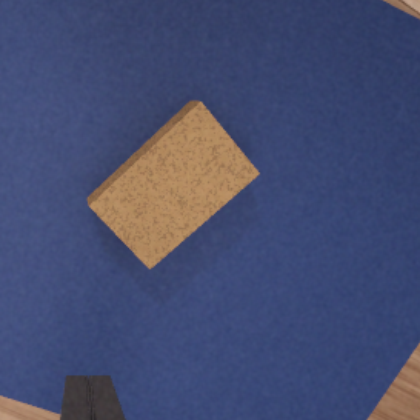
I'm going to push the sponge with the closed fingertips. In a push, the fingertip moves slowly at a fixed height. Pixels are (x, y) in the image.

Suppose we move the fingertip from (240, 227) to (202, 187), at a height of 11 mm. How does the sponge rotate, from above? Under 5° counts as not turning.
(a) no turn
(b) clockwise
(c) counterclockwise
c
